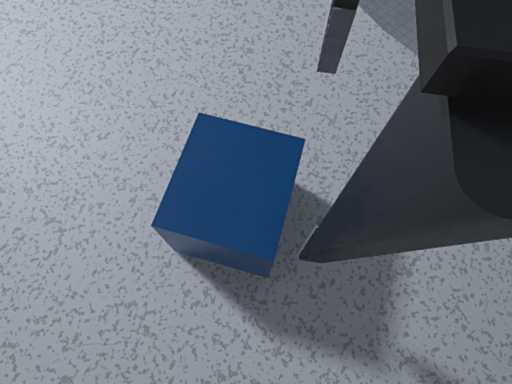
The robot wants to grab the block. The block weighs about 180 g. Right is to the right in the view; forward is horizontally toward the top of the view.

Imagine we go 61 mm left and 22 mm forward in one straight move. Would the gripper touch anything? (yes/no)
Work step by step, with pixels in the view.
Path of the gripper's tip: [319, 152] to [205, 116]
Height above the table: 49 mm to 49 mm
After 10 mm, a finger hits the block at [278, 242].
Answer: yes
